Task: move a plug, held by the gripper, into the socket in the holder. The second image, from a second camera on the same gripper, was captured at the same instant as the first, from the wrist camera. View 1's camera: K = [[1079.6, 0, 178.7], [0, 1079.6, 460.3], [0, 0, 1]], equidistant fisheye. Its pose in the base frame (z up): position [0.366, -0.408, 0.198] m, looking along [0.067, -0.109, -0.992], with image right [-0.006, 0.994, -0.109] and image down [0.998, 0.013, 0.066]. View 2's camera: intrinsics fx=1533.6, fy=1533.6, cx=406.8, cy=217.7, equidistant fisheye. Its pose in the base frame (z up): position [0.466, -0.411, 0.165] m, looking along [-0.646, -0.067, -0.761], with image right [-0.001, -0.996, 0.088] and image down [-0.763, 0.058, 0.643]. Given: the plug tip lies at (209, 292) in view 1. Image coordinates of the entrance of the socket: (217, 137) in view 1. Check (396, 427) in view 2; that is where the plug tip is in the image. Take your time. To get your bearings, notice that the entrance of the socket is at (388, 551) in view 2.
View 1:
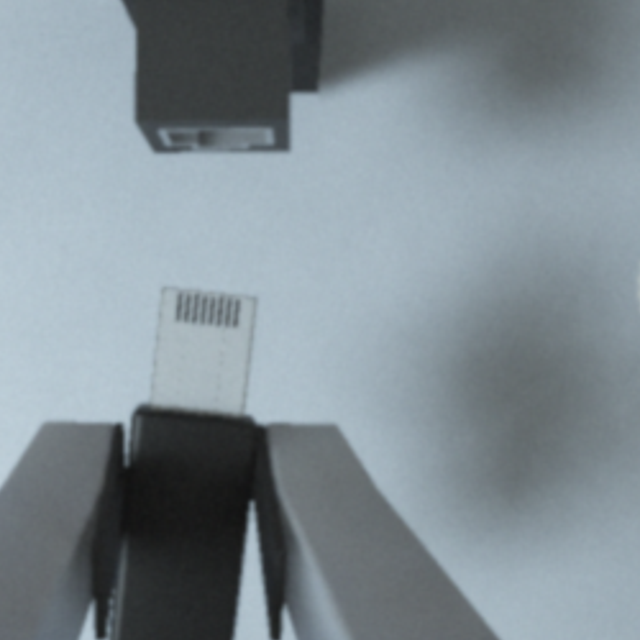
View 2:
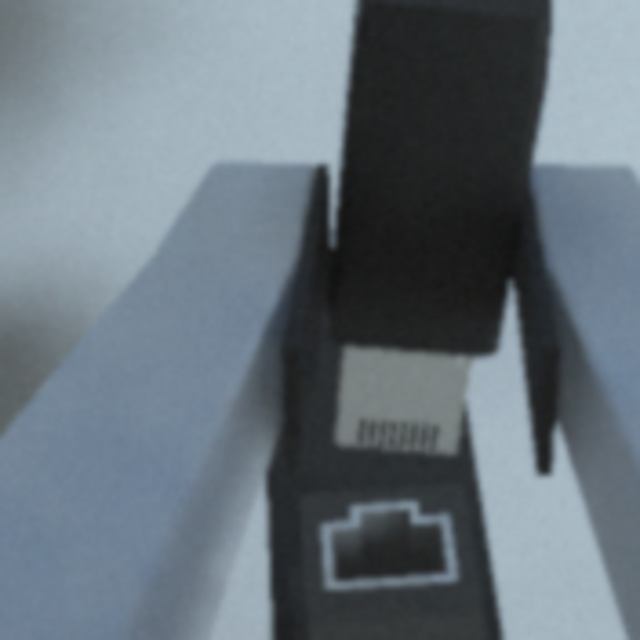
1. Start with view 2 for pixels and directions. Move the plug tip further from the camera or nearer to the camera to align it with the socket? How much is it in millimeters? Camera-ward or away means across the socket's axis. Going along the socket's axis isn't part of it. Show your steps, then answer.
View 2: tip at (396, 427), socket at (388, 551)
View 1: tip at (209, 292), socket at (217, 137)
Let g be the gap along the axis, d the offset away from view 2's camera, and s the offset to the right in view 2
s ≈ 0.9 mm
In view 2 it looks 12.2 mm out along the axis: 0.61 g + 0.8 d = 12.2
In view 1 it looks 19.3 mm out along the axis: 0.97 g + 0.23 d = 19.3
Solving: g = 19.9 mm, d = 0.1 mm
Answer: 0.1 mm nearer
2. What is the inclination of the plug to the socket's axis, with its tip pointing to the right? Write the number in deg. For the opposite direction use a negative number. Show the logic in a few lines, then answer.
Tip at (396, 427)
30 mm back along its center line: (430, 178)
If it were straight, that would be at (393, 189)
The difference has a component of 36.7 px to the right
At about 11.72 px/mm, that's 36.7 / 11.72 = 3.1 mm
Its back end leans asin(3.1 / 30) = 6° that way, so its tip points to the left
Answer: -6
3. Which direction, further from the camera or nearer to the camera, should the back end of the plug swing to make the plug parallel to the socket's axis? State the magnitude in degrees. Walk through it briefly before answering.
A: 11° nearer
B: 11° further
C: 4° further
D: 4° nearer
If it were straight, the plug would be seen about 42° from end-on
It's seen about 46° from end-on
Its back end leans 46 - 42 = 4° further from the camera, so its tip points nearer to the camera
Answer: D
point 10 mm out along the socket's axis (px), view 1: (217, 215)
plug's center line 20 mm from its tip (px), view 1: (191, 451)
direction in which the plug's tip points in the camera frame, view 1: [0.11, -0.99, -0.13]
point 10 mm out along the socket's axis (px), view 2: (387, 493)
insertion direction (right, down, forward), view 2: [0.00, 0.76, 0.65]
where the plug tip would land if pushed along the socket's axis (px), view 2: (397, 549)
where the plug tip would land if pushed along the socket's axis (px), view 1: (210, 137)
